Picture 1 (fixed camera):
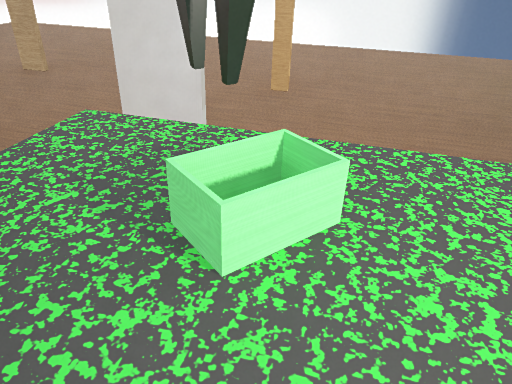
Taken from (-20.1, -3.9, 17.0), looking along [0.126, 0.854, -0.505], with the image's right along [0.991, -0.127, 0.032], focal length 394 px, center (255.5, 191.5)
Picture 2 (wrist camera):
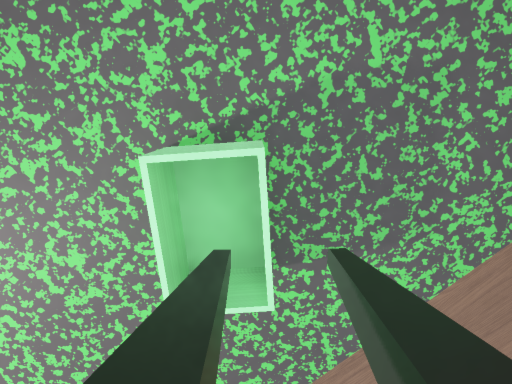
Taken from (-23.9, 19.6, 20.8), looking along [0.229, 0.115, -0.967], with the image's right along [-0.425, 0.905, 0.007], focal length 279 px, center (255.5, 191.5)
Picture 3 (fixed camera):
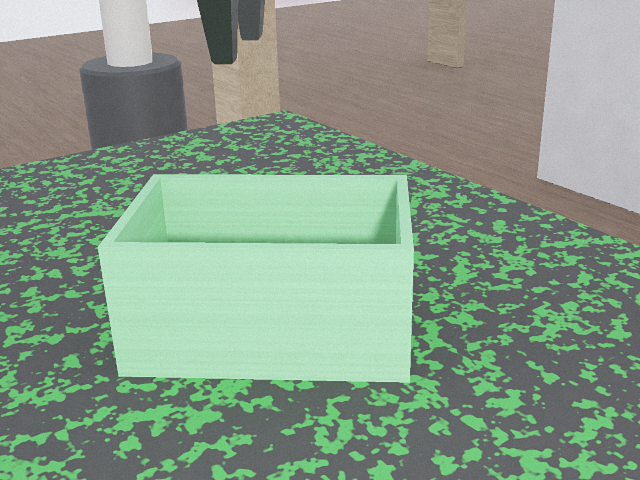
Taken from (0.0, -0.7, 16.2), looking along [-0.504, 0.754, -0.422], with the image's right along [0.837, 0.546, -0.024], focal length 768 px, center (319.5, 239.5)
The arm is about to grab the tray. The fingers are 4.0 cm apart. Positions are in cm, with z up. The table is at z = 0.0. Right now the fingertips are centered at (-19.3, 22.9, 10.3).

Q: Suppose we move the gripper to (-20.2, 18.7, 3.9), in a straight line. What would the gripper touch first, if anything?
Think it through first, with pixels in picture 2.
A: Path of the gripper's tip: (279, 255) to (214, 168)
Height above the table: 10.3 cm to 3.9 cm
After 6.2 cm, a finger hits the tray at (266, 174).
Answer: The tray

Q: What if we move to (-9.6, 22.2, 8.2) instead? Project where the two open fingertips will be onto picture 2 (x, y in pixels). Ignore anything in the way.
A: (154, 375) and (225, 374)

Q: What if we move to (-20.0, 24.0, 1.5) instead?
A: (259, 195) and (314, 195)

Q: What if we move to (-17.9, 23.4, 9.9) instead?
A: (229, 281) and (319, 280)

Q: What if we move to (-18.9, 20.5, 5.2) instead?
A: (198, 204) and (267, 204)

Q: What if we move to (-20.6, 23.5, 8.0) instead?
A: (257, 216) and (339, 215)

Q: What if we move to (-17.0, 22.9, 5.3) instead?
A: (222, 247) and (288, 247)

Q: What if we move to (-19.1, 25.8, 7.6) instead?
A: (285, 255) and (361, 254)
